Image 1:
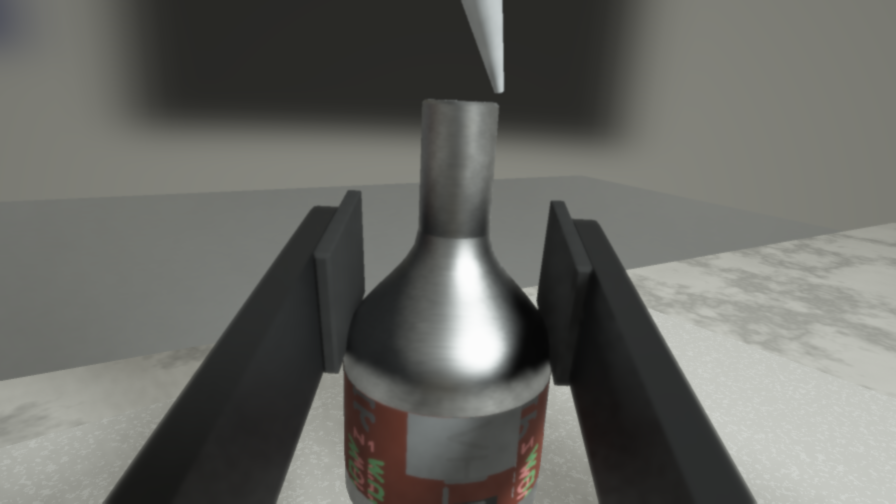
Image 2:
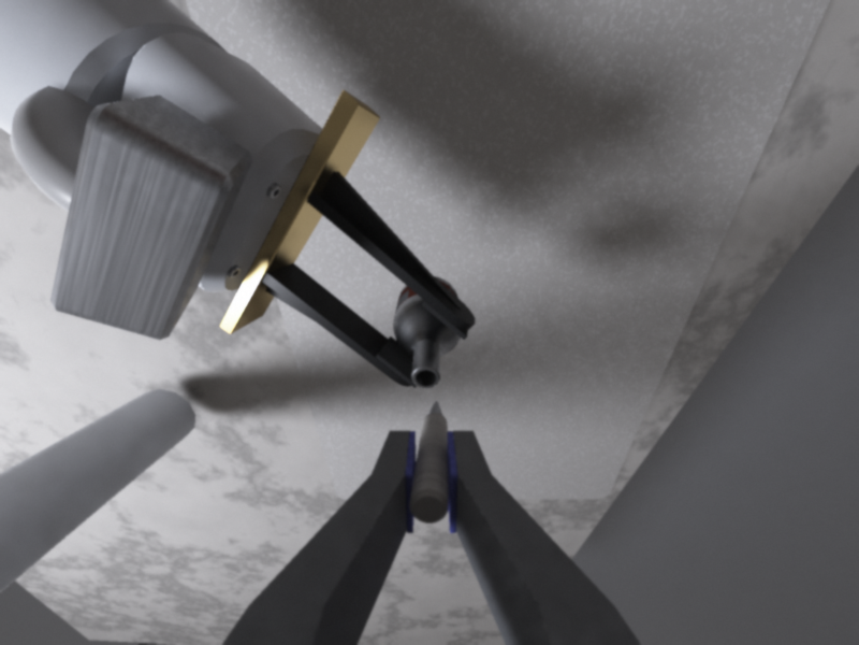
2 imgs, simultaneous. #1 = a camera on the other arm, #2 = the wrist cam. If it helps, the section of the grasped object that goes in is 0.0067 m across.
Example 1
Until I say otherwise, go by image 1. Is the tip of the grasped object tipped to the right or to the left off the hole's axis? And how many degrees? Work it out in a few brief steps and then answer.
Tip at x=499, y=91
10 mm back along its center line: x=486, y=21
If it were straight, that would be at x=504, y=19
The difference has a component of 18.1 px to the left
At about 7.0 px/mm, that's 18.1 / 7.0 = 2.6 mm
Its rear end leans asin(2.6 / 10) = 15° that way, so its tip points to the right
Final answer: 15° right

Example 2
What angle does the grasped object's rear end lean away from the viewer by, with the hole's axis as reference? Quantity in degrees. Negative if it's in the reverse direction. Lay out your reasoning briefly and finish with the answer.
If it were straight, the grasped object would be seen about 91° from end-on
It's seen about 75° from end-on
Its rear end leans 91 - 75 = 16° toward the viewer, so its tip points away from the viewer
Final answer: -16

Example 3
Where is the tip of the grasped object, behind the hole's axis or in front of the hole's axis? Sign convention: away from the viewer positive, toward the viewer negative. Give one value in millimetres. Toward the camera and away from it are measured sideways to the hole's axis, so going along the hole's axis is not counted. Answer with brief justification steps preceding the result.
Image 1: tip at x=499, y=91, hole at x=460, y=101
Image 2: tip at x=436, y=402, hole at x=425, y=378
Let g be the gap along the axis, d the offset away from image 1's camera, and s the offset to the right in image 1
s ≈ 5.4 mm
In image 1 it looks 1.7 mm out along the axis: 1.0 g + 0.01 d = 1.7
In image 2 it looks 4.3 mm across the axis (right is positive): 0.78 d - 0.62 s = 4.3
Solving: g = 1.6 mm, d = 9.8 mm
Final answer: 9.8
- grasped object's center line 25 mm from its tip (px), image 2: x=434, y=435
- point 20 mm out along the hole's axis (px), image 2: x=424, y=420
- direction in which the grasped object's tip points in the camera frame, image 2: [0.04, -0.17, 0.98]
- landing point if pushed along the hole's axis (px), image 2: x=436, y=399
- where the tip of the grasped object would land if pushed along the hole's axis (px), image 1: x=498, y=102

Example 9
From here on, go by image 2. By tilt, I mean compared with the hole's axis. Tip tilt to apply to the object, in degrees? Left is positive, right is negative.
+2°

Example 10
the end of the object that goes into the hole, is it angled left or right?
right
